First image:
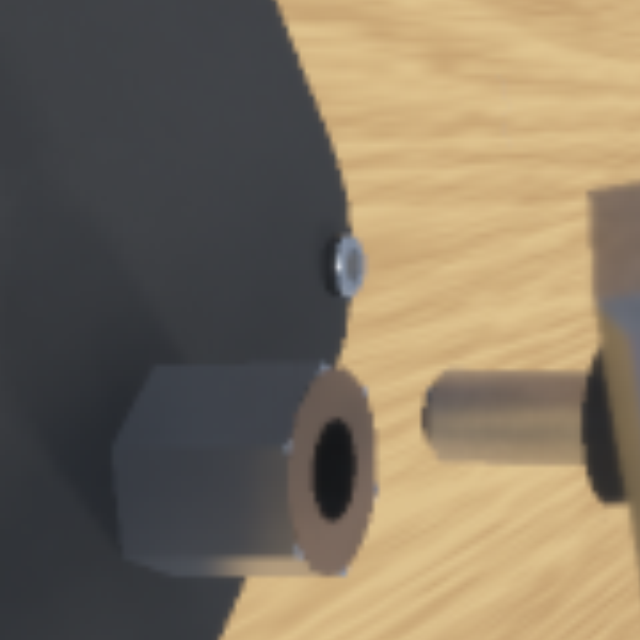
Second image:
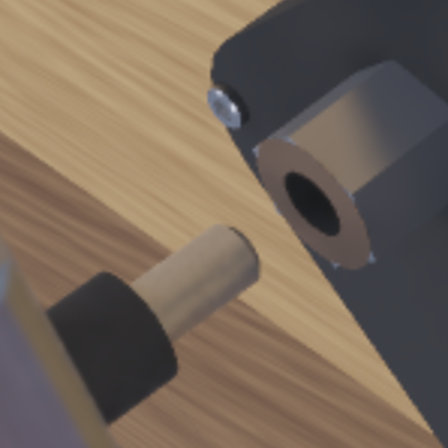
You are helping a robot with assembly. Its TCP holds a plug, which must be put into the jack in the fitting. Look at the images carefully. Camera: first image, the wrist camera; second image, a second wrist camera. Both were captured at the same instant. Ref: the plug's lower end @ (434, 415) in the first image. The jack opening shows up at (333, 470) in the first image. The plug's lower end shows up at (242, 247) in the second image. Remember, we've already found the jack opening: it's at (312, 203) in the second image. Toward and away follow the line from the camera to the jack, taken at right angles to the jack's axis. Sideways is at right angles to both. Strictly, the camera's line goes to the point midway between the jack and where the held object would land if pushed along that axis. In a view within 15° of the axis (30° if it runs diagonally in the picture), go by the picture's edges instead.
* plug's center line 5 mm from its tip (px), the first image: (513, 417)
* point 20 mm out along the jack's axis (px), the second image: (115, 354)
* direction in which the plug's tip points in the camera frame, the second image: [0.82, -0.50, 0.28]
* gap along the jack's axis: 5.2 mm
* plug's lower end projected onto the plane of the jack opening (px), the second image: (291, 211)
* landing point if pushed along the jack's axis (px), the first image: (354, 416)
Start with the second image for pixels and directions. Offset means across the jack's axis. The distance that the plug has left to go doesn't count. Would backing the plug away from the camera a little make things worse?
Yes
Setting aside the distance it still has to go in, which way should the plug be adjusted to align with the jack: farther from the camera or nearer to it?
Nearer
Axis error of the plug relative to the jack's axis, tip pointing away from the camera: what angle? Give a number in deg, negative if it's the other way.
1
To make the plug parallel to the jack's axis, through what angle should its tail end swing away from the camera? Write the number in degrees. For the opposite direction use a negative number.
1
